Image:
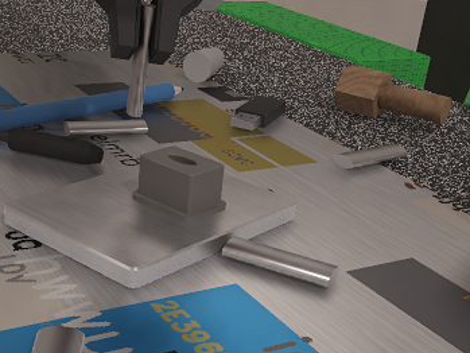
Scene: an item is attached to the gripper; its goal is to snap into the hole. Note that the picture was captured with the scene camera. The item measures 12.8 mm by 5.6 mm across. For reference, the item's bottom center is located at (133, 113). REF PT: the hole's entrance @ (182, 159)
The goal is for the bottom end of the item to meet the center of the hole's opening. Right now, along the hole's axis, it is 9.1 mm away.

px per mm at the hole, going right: 2.8
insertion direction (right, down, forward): [-0.08, 0.85, 0.51]
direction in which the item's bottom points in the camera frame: [-0.16, 0.89, 0.43]
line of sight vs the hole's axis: 71°
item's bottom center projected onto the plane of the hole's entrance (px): (132, 137)
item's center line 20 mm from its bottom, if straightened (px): (136, 57)

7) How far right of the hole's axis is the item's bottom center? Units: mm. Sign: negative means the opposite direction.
-18.4

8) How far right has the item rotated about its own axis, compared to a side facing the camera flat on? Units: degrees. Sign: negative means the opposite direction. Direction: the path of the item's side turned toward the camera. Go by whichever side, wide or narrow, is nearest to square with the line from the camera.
9

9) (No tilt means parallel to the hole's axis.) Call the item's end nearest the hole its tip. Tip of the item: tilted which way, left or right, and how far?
5° to the left

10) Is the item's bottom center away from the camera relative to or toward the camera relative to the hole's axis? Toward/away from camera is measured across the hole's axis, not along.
away

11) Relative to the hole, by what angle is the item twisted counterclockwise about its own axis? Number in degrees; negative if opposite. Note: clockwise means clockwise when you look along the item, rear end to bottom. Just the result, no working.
-38
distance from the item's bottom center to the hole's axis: 27.6 mm
